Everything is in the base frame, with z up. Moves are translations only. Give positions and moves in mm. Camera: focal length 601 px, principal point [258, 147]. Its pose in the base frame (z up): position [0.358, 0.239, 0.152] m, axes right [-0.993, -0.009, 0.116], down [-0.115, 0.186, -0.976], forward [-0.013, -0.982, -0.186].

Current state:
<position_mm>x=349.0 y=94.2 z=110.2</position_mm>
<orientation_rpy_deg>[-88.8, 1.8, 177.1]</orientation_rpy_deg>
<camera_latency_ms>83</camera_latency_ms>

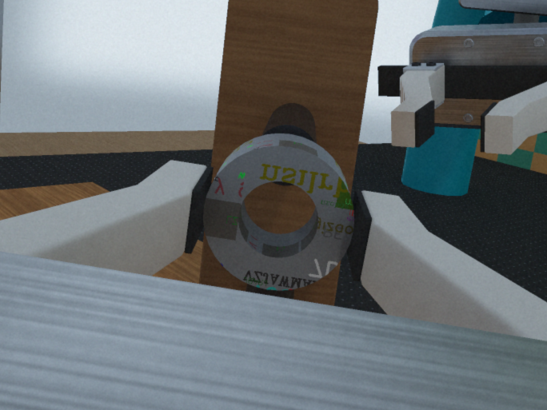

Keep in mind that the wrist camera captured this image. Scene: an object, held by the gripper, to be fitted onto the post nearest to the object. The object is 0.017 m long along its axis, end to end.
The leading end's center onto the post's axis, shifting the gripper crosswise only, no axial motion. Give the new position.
x=348.9 y=94.2 z=121.4
